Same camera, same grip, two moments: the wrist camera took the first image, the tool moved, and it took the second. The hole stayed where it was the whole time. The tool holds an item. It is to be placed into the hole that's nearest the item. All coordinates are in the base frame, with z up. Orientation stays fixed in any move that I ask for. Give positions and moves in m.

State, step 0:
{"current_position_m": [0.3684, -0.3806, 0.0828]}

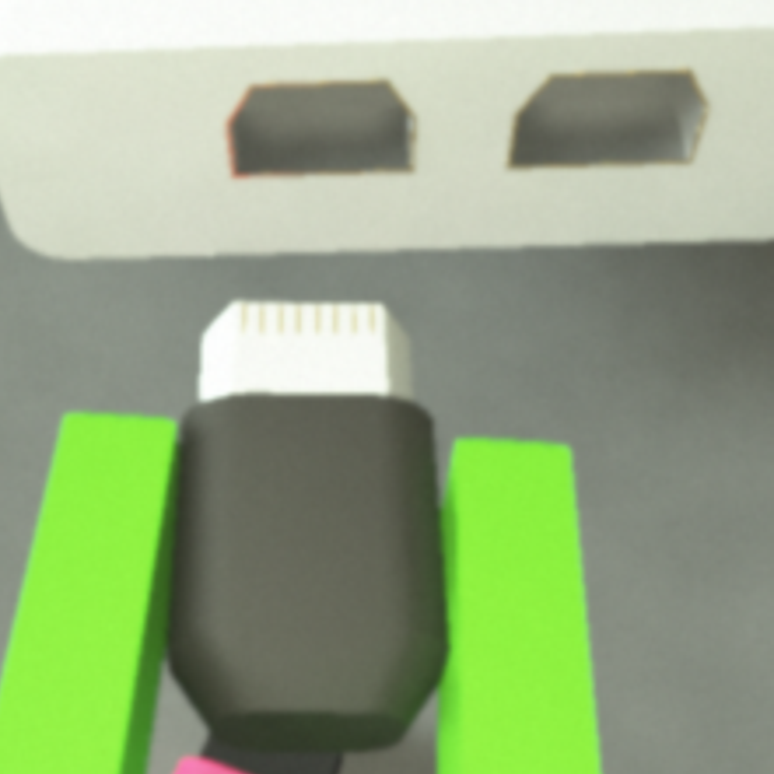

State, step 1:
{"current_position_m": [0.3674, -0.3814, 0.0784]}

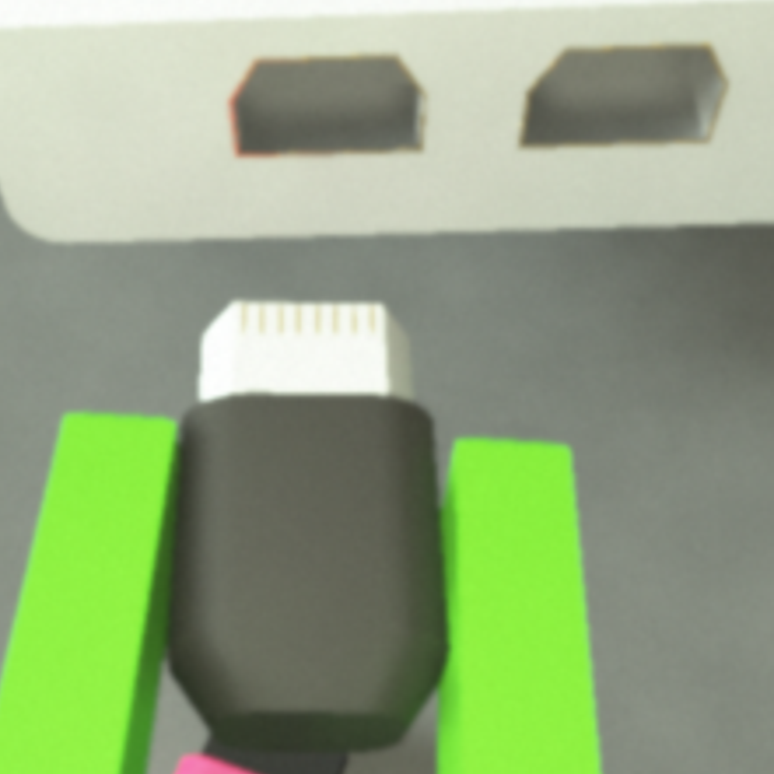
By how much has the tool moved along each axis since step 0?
[-0.0010, -0.0008, -0.0044]
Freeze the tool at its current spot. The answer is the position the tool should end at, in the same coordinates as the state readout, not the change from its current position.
[0.3674, -0.3814, 0.0784]
